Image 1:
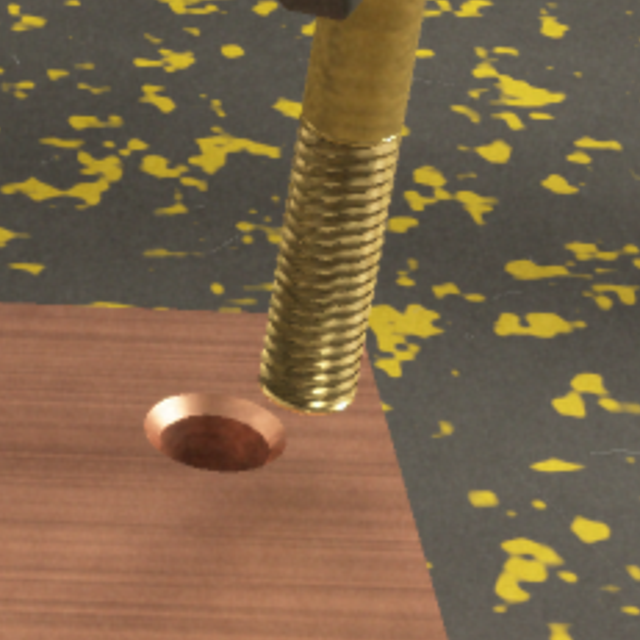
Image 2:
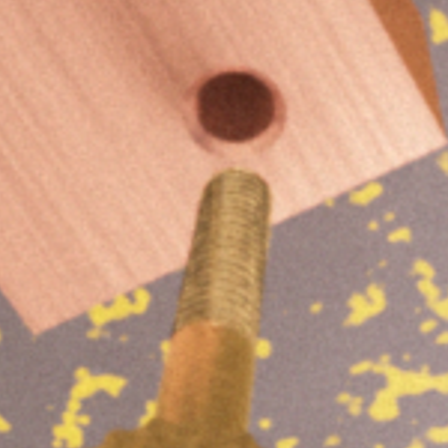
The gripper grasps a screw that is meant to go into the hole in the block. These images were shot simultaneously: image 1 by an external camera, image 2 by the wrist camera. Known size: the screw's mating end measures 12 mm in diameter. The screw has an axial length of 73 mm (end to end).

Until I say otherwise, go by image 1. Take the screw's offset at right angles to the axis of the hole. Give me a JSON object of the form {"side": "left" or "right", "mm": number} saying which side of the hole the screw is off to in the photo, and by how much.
{"side": "right", "mm": 10.1}
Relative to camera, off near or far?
Near
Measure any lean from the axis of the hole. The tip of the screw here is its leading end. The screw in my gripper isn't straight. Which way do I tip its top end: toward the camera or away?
Away from the camera.
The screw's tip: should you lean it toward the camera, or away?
toward
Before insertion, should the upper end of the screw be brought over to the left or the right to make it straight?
left
